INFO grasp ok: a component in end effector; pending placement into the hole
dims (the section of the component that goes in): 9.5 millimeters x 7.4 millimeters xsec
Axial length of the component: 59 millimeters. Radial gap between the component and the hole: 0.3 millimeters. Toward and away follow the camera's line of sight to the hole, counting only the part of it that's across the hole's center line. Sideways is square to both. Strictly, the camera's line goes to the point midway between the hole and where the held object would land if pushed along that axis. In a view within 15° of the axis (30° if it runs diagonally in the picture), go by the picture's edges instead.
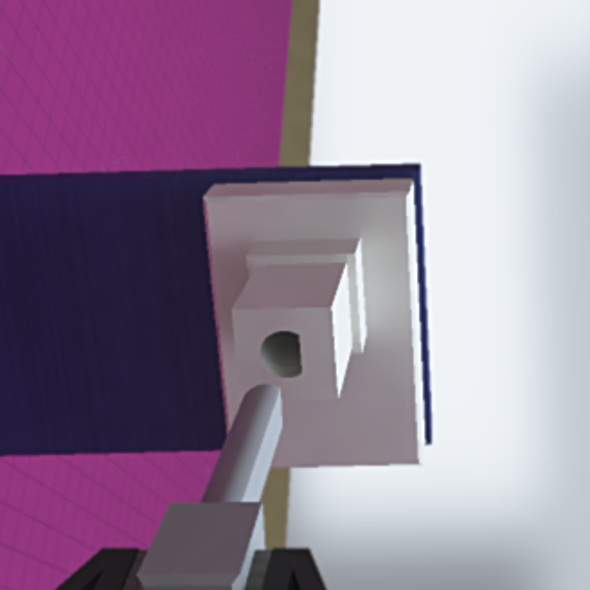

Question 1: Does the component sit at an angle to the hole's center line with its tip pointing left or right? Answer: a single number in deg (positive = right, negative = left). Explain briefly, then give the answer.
Tip at (266, 407)
50 mm back along its center line: (205, 580)
If it were straight, that would be at (197, 583)
The difference has a component of 6.0 px right
At about 7.31 px/mm, that's 6.0 / 7.31 = 0.8 mm
Its back end leans asin(0.8 / 50) = 1° that way, so its tip points left
Final answer: -1
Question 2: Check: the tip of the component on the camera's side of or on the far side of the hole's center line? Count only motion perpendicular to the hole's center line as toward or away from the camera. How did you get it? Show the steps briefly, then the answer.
Tip at (266, 407), hole at (285, 354)
Gap along the axis ≈ 10.6 mm
Pushed straight in, it lands at (277, 381)
Its miss has a component of 27.9 px away from the camera
Scale that way ≈ 4.69 px/mm
Offset = 27.9 / 4.69 = 5.9 mm
Final answer: far side
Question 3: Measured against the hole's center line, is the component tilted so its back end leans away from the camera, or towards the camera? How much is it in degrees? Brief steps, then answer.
Tip at (266, 407)
50 mm back along its center line: (205, 580)
If it were straight, that would be at (197, 583)
The difference has a component of 5.4 px towards the camera
At about 6.21 px/mm, that's 5.4 / 6.21 = 0.9 mm
Its back end leans asin(0.9 / 50) = 1° that way, so its tip points away from the camera
Final answer: 1° towards
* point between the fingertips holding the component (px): (209, 573)
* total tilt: 1°
